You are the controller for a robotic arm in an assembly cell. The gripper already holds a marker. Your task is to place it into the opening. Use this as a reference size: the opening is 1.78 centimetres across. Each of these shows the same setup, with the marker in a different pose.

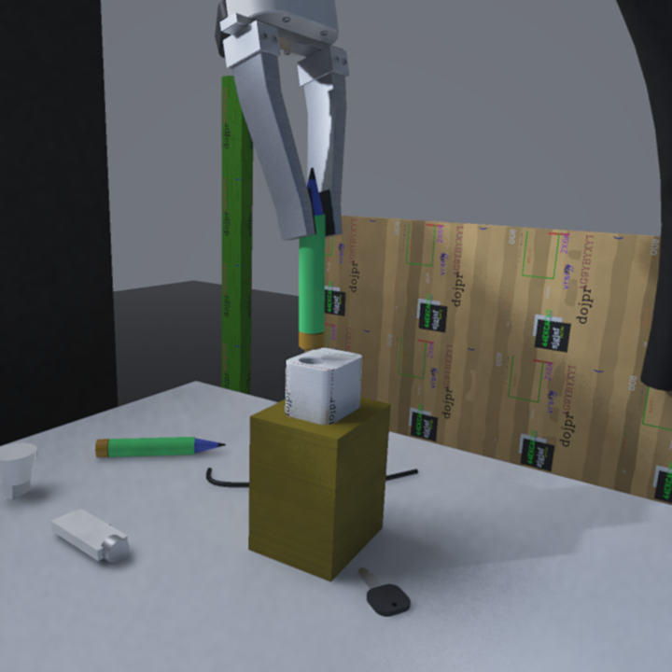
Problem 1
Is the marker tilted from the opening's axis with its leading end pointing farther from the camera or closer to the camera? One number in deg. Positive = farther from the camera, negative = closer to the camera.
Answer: 2
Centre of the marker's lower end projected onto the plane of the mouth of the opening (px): (311, 358)
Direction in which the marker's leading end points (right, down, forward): [-0.01, 0.96, 0.27]
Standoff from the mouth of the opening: 8.0 mm

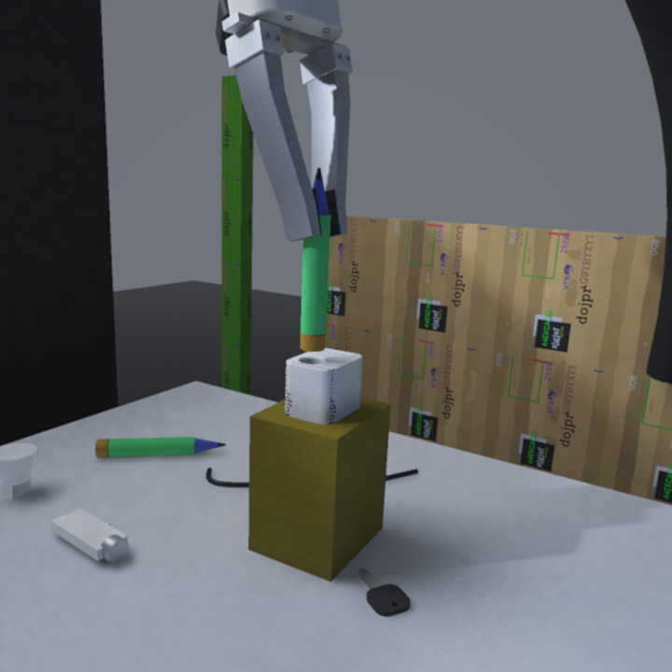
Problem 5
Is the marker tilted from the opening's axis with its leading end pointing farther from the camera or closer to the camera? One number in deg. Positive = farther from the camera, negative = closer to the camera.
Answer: 0
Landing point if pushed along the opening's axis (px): (312, 360)
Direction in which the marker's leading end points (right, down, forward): [-0.04, 0.97, 0.23]
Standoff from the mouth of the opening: 8.1 mm

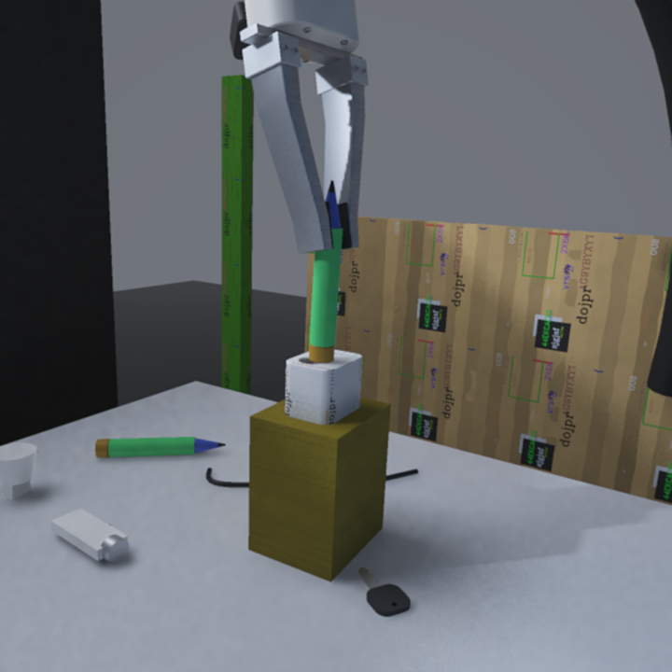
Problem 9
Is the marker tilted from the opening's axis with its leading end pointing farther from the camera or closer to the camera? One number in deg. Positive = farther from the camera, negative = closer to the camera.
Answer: 2
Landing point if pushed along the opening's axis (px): (321, 360)
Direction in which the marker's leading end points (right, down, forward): [-0.07, 0.96, 0.27]
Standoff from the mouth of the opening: 0.5 mm
